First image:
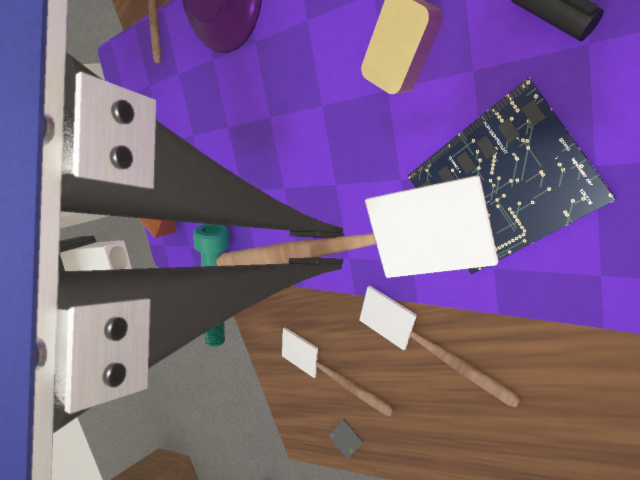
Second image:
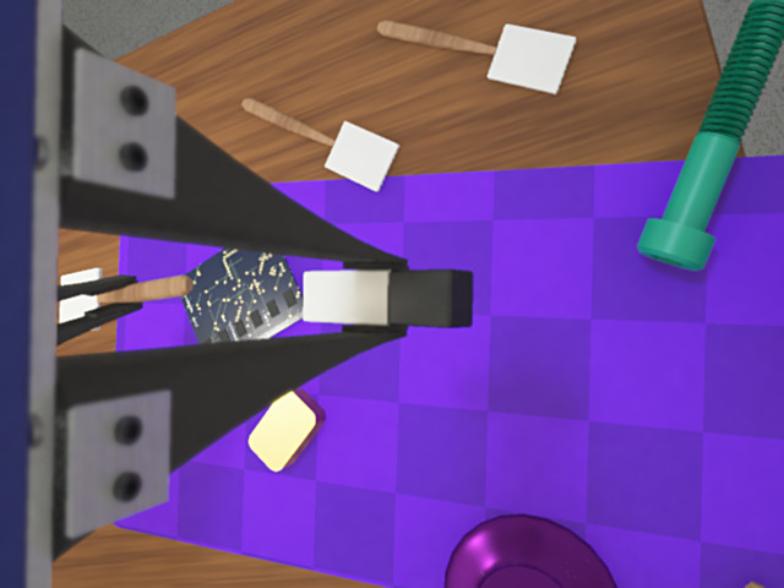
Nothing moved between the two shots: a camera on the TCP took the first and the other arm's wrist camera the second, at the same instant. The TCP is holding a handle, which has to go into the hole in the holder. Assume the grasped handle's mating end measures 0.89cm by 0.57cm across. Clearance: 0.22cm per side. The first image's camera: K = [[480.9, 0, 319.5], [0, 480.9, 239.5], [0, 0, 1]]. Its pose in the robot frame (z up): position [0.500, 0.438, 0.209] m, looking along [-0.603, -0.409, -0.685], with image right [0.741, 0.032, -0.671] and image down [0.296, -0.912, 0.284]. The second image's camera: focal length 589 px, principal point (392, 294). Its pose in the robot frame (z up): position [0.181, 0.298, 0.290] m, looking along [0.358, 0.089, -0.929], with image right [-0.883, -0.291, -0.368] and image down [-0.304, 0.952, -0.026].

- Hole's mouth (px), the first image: (118, 258)
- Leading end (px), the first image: (219, 263)
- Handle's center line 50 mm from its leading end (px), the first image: (315, 248)
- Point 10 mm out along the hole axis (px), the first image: (131, 257)
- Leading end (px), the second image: (189, 284)
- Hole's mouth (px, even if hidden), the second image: (317, 296)
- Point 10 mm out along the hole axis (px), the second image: (297, 296)
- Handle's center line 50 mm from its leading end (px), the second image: (126, 294)
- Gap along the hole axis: 69.5 mm
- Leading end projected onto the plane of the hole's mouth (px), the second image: (308, 284)
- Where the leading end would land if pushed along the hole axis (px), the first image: (113, 268)
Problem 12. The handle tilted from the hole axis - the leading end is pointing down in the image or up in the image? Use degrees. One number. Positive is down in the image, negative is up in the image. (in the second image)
-5
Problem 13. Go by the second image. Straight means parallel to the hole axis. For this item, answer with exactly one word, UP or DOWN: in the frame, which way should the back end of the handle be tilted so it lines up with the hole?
UP
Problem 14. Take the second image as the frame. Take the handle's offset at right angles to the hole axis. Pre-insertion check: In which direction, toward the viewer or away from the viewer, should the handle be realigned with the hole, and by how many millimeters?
Away from the viewer, 4.3 mm
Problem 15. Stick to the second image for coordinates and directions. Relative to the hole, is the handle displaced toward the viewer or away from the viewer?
Toward the viewer
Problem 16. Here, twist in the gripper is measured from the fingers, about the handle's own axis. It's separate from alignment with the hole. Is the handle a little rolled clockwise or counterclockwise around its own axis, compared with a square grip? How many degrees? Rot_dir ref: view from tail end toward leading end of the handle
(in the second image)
Counterclockwise, 20 degrees
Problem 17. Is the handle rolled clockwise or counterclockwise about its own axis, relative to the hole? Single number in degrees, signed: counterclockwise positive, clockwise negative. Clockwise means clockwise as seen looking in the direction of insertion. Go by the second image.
3
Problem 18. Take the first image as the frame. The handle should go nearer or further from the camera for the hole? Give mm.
Further, 3.1 mm.
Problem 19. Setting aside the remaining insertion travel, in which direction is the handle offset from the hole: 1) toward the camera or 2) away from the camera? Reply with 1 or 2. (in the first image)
1
